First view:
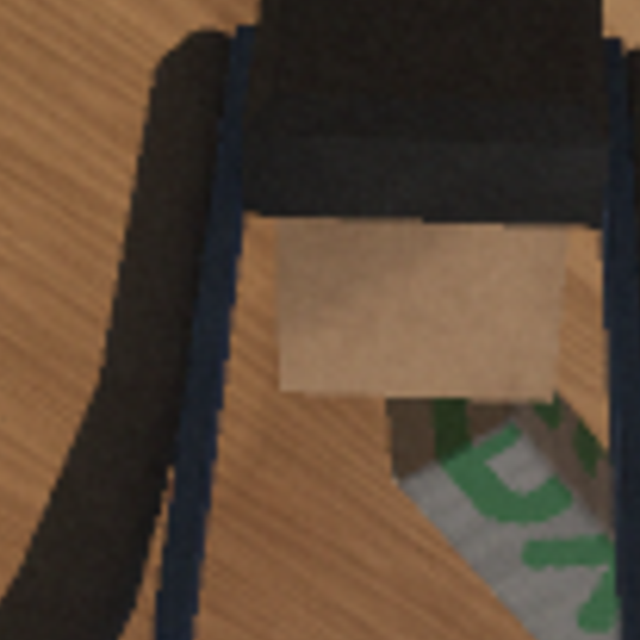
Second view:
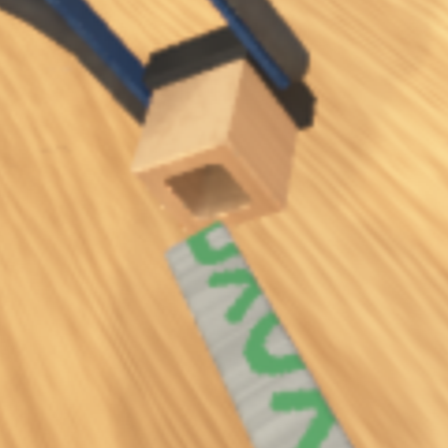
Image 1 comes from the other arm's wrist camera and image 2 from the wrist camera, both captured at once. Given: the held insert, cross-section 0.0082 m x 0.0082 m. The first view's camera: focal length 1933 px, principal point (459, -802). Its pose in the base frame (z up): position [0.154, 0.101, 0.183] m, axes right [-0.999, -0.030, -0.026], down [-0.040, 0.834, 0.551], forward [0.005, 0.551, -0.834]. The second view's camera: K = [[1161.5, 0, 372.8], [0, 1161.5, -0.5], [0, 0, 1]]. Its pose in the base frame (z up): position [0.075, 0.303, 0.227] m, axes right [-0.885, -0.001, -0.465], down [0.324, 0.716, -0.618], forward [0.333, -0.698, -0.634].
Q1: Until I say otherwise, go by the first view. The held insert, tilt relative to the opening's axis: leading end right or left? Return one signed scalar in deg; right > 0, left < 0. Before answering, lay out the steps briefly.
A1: Leading end at (443, 392)
10 mm back along its center line: (524, 486)
If it were straight, that would be at (438, 492)
The difference has a component of 84.7 px right
At about 16.03 px/mm, that's 84.7 / 16.03 = 5.3 mm
Its tail end leans asin(5.3 / 10) = 32° that way, so its leading end points left
Answer: -32

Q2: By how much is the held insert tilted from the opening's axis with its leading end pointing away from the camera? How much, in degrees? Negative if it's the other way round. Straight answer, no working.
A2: 2

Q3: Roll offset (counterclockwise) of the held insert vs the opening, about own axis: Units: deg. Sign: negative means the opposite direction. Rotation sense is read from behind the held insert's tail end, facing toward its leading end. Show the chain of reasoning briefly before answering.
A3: Across its leading end, its midline runs from (385, 423) to (502, 360)
Matched to the opening, that would run from (385, 413) to (503, 370)
So it's rolled about 9° clockwise
Answer: -9

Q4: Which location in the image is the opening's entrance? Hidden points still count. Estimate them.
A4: (420, 272)

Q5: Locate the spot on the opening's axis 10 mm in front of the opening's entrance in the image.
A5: (416, 381)

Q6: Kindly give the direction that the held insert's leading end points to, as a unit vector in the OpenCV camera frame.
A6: [-0.50, -0.80, -0.34]

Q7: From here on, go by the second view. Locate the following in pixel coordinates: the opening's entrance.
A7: (208, 192)

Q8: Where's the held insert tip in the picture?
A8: (204, 257)

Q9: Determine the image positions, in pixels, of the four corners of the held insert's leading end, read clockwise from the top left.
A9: (161, 251), (221, 217), (246, 264), (188, 298)

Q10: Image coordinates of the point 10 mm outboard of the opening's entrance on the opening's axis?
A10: (194, 253)

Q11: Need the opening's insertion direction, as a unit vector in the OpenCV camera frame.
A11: [0.06, -0.63, 0.77]

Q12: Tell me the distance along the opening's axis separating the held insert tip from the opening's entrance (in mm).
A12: 11.1 mm

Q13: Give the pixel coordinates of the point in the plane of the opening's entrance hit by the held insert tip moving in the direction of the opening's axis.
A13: (219, 190)

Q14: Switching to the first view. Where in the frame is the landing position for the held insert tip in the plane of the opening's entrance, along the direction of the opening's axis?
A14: (449, 271)

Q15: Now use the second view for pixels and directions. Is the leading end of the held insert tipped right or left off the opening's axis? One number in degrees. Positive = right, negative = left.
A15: -22

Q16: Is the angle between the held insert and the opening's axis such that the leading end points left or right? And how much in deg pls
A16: left, 22°

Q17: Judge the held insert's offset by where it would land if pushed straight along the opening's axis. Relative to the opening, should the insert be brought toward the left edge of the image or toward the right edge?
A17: It should be brought toward the left edge.

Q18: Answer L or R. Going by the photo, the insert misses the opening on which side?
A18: R
